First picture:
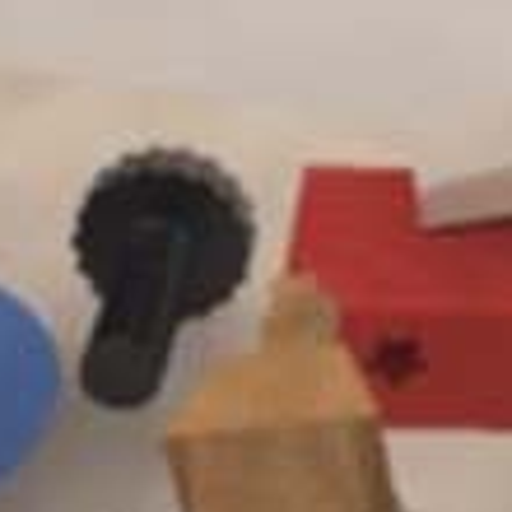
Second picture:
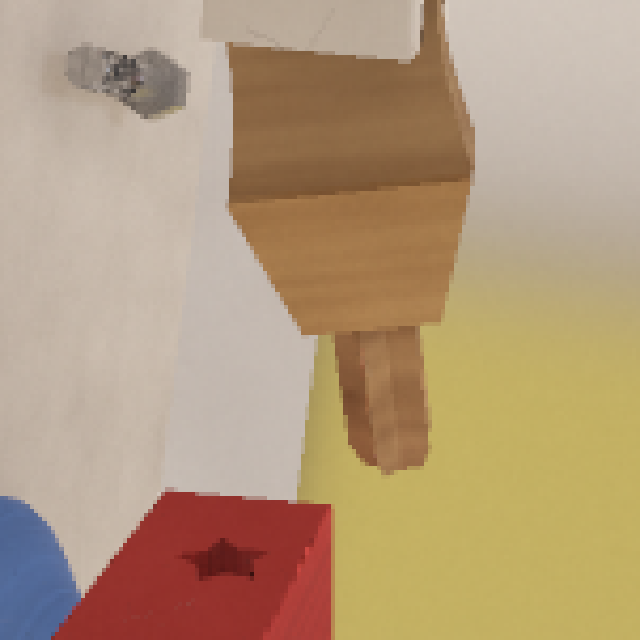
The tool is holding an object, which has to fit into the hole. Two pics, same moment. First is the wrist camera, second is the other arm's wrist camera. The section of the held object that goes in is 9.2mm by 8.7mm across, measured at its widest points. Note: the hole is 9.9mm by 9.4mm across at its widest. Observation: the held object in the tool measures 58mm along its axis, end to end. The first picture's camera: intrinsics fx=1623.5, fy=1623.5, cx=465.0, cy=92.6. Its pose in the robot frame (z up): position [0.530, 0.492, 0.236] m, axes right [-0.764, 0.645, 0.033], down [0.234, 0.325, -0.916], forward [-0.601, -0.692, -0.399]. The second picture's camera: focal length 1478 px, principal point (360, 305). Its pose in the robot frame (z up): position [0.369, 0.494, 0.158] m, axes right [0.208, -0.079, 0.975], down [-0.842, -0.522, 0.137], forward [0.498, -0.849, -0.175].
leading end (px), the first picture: (299, 289)
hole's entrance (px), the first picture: (396, 360)
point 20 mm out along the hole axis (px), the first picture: (388, 464)
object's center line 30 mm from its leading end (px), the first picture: (289, 480)
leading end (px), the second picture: (396, 462)
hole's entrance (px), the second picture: (223, 560)
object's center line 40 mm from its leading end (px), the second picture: (347, 91)
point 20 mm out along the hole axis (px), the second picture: (218, 376)
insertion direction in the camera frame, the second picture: [0.00, 0.95, 0.31]
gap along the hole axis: 7.4 mm
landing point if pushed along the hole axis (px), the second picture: (395, 525)
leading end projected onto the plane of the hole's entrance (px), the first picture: (305, 255)
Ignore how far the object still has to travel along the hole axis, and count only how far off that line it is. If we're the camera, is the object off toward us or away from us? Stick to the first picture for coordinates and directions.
toward us
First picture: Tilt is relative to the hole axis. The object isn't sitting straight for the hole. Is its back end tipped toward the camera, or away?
Away
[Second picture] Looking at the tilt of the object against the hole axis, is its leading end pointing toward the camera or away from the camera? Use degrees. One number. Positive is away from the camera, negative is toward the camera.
2
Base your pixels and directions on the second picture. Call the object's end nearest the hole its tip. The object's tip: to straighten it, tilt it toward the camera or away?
Toward, by 2°.
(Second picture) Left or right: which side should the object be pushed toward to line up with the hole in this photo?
left
